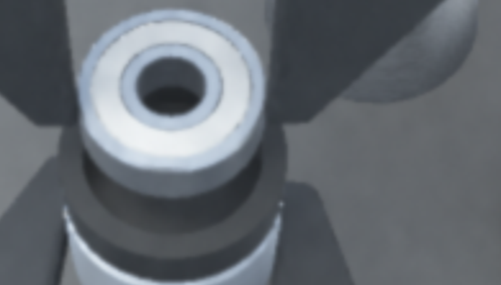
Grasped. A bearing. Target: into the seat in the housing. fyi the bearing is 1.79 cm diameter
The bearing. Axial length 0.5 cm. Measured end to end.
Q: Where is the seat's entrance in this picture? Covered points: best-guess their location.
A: (171, 152)
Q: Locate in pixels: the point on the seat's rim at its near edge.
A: (173, 234)
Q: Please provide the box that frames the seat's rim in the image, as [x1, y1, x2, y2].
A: [81, 75, 263, 234]
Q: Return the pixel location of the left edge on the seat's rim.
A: (81, 153)
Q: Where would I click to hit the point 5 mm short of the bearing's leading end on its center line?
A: (171, 88)
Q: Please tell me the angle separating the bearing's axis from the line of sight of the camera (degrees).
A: 30
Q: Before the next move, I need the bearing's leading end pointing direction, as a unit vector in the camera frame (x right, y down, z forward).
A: [0.07, 0.48, 0.87]
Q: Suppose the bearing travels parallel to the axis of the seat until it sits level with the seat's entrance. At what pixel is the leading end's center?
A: (171, 152)
